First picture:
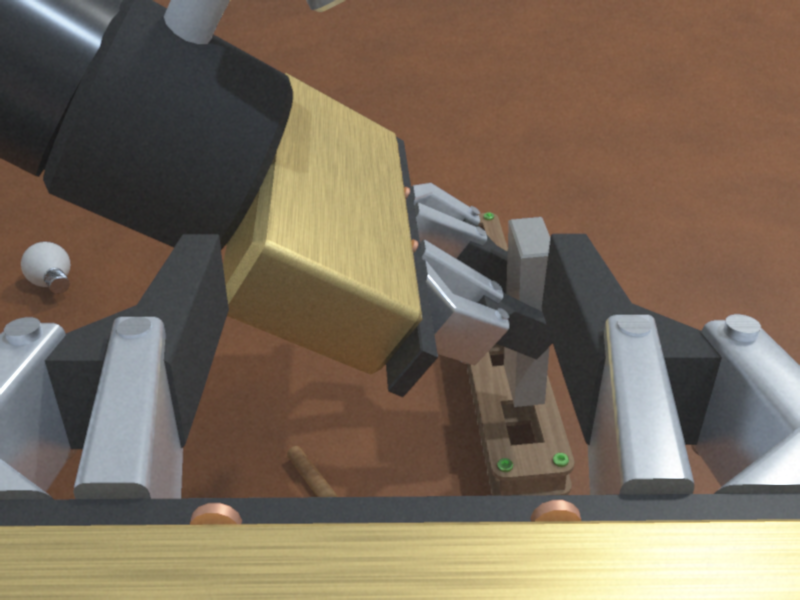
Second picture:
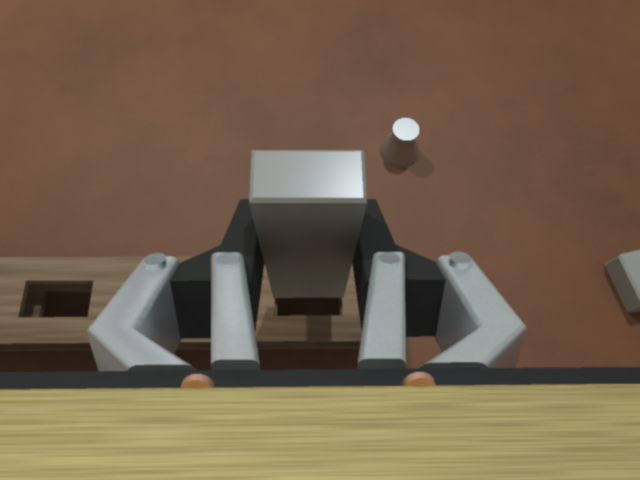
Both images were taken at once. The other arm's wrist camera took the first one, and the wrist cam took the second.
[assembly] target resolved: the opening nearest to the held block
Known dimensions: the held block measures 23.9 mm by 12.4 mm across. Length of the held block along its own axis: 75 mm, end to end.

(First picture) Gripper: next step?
It's lined up and straight, so slide it straight in.
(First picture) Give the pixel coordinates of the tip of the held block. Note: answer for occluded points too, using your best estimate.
(523, 385)
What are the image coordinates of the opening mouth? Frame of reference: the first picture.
(521, 421)
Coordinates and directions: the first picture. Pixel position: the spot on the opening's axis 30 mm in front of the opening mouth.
(524, 371)
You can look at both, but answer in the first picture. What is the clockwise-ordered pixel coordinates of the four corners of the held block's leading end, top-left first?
(506, 368), (531, 366), (542, 404), (515, 406)
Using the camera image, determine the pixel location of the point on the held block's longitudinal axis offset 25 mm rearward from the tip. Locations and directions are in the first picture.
(526, 340)
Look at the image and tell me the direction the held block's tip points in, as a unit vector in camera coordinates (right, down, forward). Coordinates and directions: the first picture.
[0.06, 0.78, 0.62]
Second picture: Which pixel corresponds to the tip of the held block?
(308, 280)
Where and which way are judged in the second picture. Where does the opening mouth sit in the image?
(308, 297)
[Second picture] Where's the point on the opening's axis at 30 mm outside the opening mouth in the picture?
(308, 273)
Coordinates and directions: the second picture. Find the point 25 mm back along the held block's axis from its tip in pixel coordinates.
(308, 256)
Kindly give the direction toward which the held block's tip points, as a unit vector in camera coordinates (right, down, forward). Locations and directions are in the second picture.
[-0.02, 0.37, 0.93]
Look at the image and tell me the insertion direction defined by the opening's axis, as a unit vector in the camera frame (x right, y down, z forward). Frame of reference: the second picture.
[-0.02, 0.37, 0.93]
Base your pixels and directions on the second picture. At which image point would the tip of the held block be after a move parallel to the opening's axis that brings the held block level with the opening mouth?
(308, 297)
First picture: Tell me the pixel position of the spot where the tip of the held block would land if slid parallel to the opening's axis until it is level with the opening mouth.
(521, 421)
